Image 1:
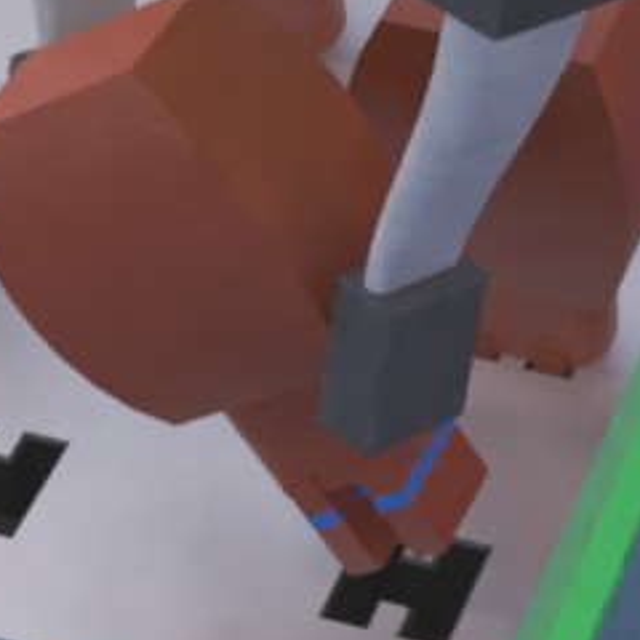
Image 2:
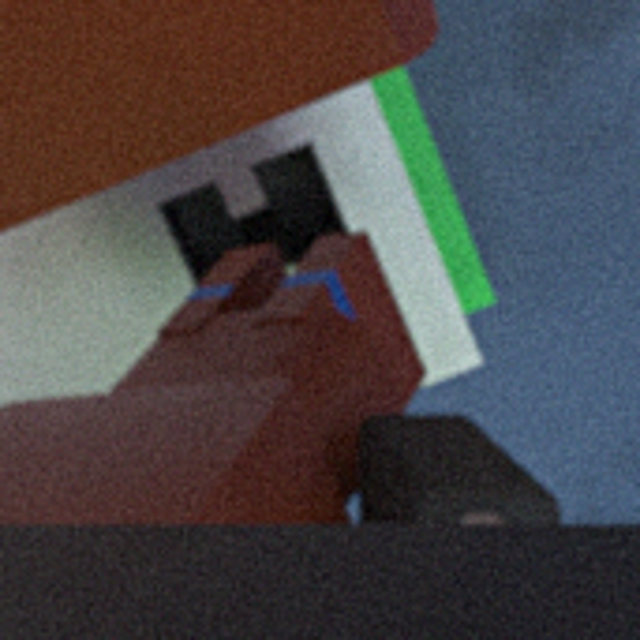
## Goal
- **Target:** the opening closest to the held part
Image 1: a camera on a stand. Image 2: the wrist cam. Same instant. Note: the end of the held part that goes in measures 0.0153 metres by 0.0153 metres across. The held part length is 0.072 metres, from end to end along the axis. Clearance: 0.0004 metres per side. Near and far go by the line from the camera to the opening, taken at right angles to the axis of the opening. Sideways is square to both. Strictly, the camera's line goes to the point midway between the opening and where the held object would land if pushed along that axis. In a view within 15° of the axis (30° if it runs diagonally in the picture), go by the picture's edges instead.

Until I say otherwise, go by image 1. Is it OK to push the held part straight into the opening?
Not yet. Tilt the held part's back end 27 deg right and 23 deg closer to the camera, pivoting on its tip. Turn it 2 deg clockwise, as seen from its back end. Shift the held part 2.7 mm left and 2.9 mm farther from the camera. Then slide it straight in.

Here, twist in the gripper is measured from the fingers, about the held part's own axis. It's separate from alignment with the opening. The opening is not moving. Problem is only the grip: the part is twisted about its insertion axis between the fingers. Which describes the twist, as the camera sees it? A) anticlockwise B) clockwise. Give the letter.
A

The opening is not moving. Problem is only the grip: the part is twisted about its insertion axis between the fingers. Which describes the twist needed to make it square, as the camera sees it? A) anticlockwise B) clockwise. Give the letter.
B
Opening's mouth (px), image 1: [406, 581]
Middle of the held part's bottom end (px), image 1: [421, 524]
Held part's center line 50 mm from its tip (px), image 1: [191, 212]
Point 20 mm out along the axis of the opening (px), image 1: [394, 481]
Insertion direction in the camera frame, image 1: [-0.02, 0.68, 0.73]
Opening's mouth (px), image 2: [264, 242]
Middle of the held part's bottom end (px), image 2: [329, 306]
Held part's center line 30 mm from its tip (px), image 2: [181, 500]
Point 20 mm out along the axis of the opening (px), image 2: [297, 338]
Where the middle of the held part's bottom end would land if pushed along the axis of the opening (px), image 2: [301, 239]
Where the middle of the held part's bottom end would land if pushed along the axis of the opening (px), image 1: [429, 596]

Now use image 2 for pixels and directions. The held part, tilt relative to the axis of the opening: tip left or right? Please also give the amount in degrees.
Right, 34 deg
